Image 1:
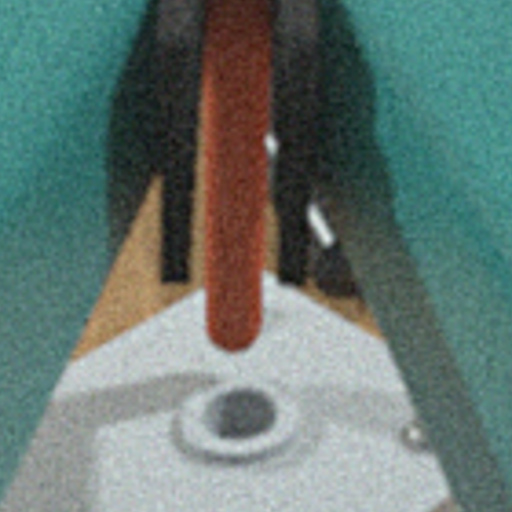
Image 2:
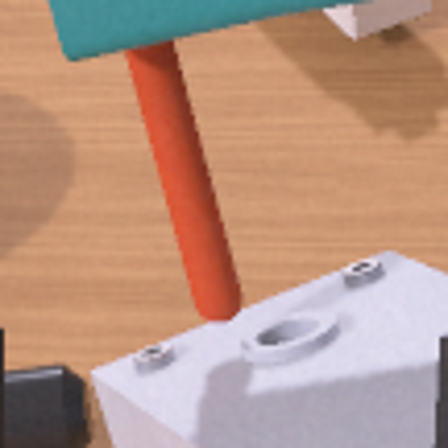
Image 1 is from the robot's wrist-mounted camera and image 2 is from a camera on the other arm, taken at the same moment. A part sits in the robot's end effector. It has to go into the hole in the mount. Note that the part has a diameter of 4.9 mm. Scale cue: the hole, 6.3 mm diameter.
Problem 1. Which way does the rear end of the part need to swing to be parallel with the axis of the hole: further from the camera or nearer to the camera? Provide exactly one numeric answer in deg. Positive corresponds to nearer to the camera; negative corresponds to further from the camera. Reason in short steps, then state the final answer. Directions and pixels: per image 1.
If it were straight, the part would be seen about 50° from end-on
It's seen about 51° from end-on
Its rear end leans 51 - 50 = 1° further from the camera, so its tip points nearer to the camera
Final answer: +1

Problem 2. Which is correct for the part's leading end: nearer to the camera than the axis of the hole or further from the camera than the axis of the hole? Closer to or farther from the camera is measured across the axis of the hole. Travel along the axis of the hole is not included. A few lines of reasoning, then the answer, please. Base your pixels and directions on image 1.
Image 1: tip at (232,347), hole at (240,412)
Image 2: tip at (224,322), hole at (288,330)
Let g be the gap along the axis, d the offset away from image 1's camera, and s the offset to the right in image 1
s ≈ 0.2 mm
In image 1 it looks 5.7 mm out along the axis: 0.74 g + 0.67 d = 5.7
In image 2 it looks -5.8 mm across the axis (right is positive): -0.96 d + 0.29 s = -5.8
Solving: g = 2.2 mm, d = 6.1 mm
Final answer: further

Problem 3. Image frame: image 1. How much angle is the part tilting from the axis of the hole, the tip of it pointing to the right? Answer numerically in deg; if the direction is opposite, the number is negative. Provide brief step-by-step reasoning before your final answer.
Tip at (232,347)
30 mm back along its center line: (238,34)
If it were straight, that would be at (188,40)
The difference has a component of 50.4 px to the right
At about 13.38 px/mm, that's 50.4 / 13.38 = 3.8 mm
Its rear end leans asin(3.8 / 30) = 7° that way, so its tip points to the left
Final answer: -7
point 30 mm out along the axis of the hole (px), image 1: (194,105)
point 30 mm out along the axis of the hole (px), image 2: (202,46)
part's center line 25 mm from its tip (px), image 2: (158,81)
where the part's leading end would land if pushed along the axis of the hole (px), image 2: (230,341)
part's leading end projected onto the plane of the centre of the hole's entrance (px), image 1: (235,365)

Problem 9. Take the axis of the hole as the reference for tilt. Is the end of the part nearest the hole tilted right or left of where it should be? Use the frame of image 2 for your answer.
left

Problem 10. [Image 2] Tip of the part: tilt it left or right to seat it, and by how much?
Right by 2°

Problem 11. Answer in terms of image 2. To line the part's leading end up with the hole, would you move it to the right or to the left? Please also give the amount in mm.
right, 5.8 mm

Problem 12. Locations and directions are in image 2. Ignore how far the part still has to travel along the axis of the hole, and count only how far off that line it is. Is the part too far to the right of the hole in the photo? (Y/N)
N
